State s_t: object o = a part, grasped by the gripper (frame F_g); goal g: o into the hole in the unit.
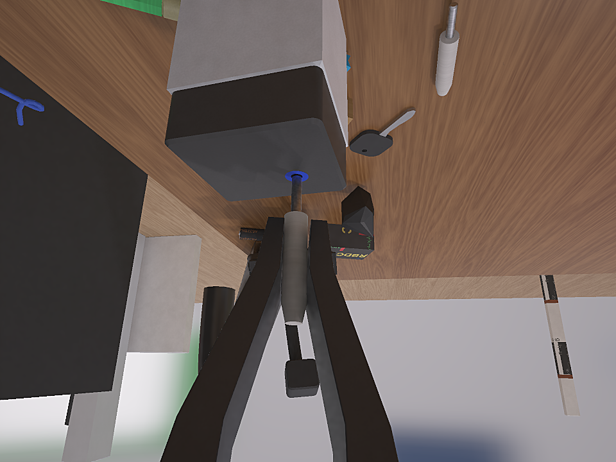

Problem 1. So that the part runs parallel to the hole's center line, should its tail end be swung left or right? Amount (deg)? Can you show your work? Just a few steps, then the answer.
Tip at (296, 177)
50 mm back along its center line: (294, 298)
If it were straight, that would be at (293, 302)
The difference has a component of 0.7 px right
At about 2.84 px/mm, that's 0.7 / 2.84 = 0.2 mm
Its tail end leans asin(0.2 / 50) = 0° that way
Answer: 0°
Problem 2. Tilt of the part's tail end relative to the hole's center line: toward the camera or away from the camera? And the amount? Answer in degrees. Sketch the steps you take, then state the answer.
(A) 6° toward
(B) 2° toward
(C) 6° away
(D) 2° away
Tip at (296, 177)
50 mm back along its center line: (294, 298)
If it were straight, that would be at (293, 302)
The difference has a component of 2.5 px toward the camera
At about 0.47 px/mm, that's 2.5 / 0.47 = 5.3 mm
Its tail end leans asin(5.3 / 50) = 6° that way, so its tip points away from the camera
Answer: A
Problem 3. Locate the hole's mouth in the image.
(296, 176)
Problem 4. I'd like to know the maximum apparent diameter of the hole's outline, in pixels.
12
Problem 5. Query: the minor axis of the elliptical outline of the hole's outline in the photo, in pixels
5
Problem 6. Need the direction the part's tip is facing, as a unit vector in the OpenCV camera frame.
[0.01, -0.91, 0.42]
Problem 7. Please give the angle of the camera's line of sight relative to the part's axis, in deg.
56
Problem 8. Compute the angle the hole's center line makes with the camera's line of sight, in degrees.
62
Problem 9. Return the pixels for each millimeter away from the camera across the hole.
1.2
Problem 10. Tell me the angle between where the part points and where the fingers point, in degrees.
18
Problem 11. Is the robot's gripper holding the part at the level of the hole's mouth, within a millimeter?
Yes
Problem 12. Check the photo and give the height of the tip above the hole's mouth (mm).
0.3
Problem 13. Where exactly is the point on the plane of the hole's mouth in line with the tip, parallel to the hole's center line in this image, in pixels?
(296, 176)
